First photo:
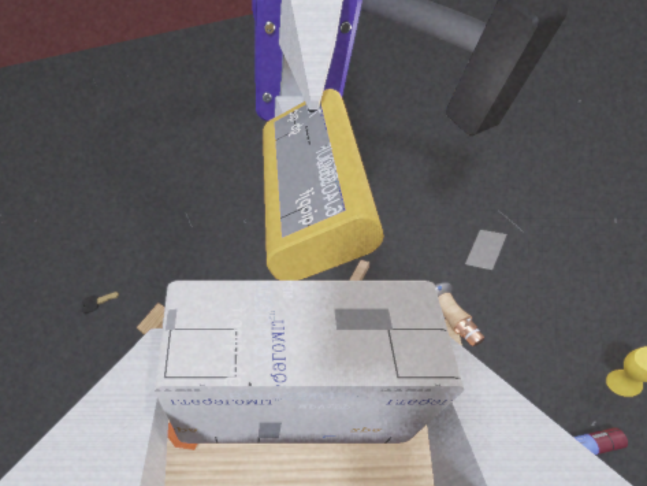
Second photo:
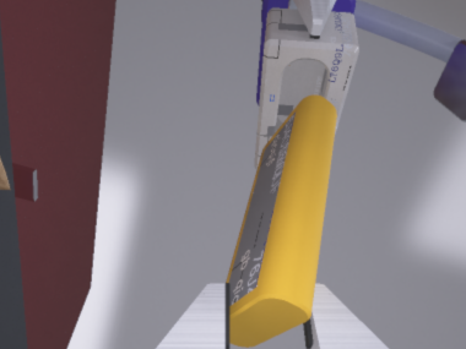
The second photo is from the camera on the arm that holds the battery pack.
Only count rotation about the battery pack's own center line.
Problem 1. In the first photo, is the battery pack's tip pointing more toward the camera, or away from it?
toward
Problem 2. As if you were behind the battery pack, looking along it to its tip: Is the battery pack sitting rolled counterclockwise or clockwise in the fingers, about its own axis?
clockwise
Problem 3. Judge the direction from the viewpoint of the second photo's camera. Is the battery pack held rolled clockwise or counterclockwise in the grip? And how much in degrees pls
clockwise, 29 deg
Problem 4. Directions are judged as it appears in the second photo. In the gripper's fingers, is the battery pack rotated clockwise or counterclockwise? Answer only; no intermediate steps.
clockwise
